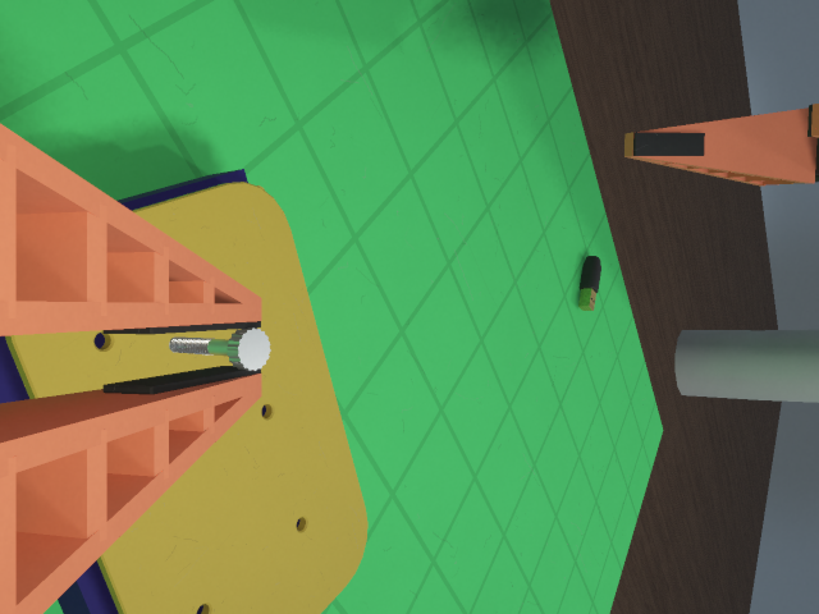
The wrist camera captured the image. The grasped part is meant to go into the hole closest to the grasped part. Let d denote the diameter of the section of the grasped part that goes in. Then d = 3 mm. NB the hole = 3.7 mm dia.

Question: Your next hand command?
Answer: It's lined up and straight, so slide it straight in.
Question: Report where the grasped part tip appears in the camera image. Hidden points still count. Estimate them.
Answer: [175, 344]
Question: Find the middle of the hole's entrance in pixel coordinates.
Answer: [103, 340]
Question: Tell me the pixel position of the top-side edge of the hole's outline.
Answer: [104, 332]
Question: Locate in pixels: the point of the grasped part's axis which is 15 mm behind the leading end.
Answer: [228, 347]
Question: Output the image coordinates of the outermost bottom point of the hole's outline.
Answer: [103, 349]
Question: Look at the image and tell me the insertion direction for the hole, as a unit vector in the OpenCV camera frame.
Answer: [-0.81, 0.00, 0.58]
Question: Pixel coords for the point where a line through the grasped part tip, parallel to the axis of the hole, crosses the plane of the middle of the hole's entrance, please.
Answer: [103, 340]
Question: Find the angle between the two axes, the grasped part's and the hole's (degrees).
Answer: 0°
